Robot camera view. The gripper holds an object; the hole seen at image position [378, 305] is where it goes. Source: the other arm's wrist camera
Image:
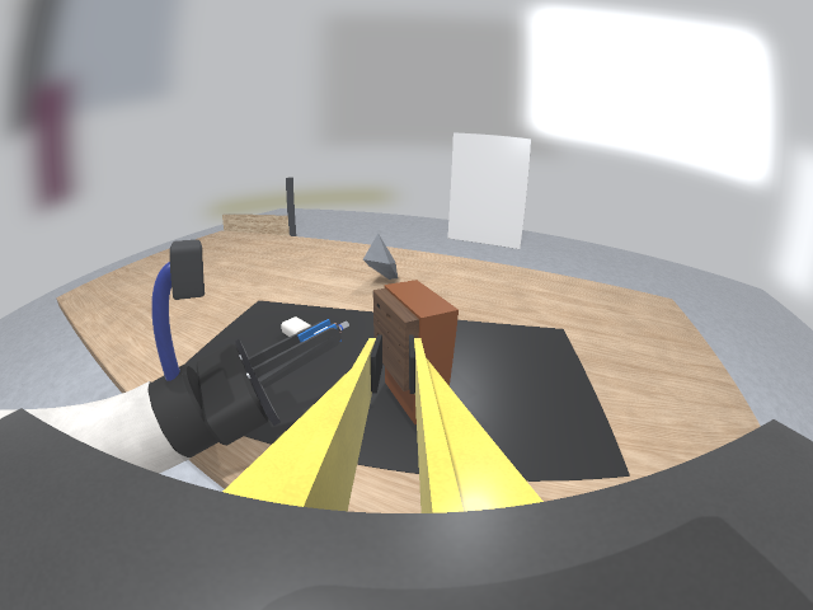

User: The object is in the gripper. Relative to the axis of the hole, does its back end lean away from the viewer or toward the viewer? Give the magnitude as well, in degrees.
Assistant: Unclear from this view: probably between 16° toward and 25° away. A closer look or another angle would help.

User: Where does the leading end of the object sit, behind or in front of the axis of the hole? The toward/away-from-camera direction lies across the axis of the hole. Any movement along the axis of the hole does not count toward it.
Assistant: Behind

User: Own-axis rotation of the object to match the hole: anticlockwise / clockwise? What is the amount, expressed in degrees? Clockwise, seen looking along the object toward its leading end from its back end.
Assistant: Can't tell exactly from this view: somewhere between 42° clockwise and 34° anticlockwise. I'd look again from closer, or from another side.
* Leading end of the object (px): (347, 322)
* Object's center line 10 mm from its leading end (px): (338, 327)
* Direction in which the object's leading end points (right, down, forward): [0.77, -0.43, 0.47]
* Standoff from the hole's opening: 27.9 mm
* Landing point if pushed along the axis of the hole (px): (375, 317)
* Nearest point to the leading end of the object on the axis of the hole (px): (348, 311)
